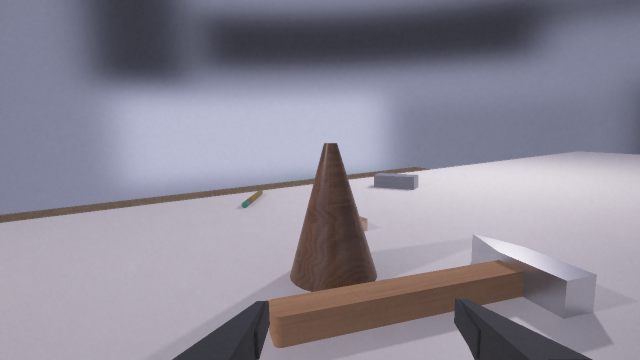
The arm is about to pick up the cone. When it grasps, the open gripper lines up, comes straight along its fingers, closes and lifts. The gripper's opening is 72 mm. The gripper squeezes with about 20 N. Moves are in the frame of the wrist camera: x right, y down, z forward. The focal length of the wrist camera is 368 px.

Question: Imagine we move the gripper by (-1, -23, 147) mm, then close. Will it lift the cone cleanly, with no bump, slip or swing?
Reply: Yes.

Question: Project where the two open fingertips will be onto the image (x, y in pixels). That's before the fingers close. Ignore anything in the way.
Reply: (293, 216) and (384, 215)

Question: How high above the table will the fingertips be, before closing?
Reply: 50 mm

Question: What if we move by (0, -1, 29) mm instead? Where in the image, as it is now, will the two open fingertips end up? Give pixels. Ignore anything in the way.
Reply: (277, 287) and (431, 285)

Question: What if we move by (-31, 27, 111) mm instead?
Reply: (246, 293) and (350, 292)
